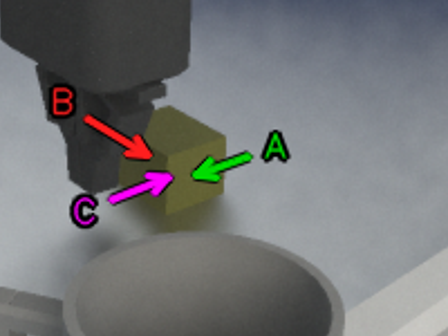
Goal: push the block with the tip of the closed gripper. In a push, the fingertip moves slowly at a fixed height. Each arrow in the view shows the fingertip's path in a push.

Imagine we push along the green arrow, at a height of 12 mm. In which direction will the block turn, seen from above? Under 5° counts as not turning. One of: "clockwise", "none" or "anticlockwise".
clockwise
